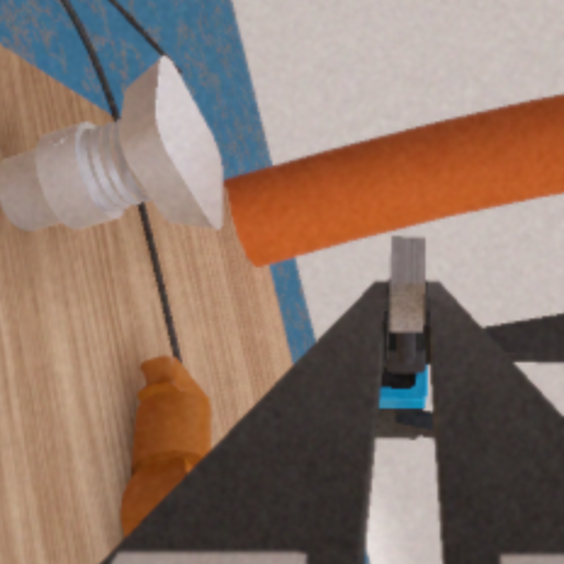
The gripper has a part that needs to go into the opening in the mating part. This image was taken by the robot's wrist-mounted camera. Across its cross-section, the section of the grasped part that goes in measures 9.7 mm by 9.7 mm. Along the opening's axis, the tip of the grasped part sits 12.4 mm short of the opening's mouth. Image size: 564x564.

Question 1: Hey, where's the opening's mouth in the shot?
(396, 369)

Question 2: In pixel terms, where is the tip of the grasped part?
(406, 356)

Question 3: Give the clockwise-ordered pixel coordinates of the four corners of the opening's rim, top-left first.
(377, 349), (416, 350), (416, 388), (376, 388)

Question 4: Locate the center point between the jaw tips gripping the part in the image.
(407, 295)

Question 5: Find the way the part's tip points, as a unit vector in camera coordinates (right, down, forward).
[-0.02, 0.70, 0.71]

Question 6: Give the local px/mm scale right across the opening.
4.0

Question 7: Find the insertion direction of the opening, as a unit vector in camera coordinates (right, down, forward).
[-0.06, 0.52, 0.85]

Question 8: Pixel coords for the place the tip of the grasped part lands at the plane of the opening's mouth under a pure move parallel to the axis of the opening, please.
(404, 373)

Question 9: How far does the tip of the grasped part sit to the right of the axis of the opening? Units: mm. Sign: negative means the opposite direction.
2.1

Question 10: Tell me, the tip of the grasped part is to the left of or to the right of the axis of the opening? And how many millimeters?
right, 2.1 mm

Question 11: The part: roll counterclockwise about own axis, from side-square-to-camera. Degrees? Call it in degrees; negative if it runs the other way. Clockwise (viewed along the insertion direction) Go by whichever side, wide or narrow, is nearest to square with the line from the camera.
0

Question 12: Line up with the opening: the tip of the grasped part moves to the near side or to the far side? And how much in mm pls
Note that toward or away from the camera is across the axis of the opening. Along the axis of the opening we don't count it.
far side, 0.9 mm

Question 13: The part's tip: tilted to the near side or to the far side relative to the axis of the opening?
near side
